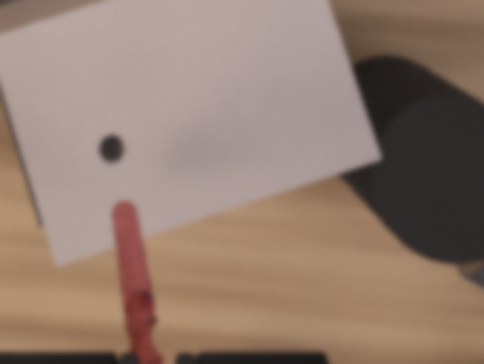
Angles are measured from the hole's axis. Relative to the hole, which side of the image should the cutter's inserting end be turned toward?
Left
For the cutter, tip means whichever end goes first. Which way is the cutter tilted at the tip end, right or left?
Right
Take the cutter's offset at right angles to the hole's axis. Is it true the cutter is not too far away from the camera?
No
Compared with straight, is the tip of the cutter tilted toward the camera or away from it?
The tip is tilted 3° away from the camera.
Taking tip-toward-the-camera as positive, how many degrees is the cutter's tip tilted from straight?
-3 degrees
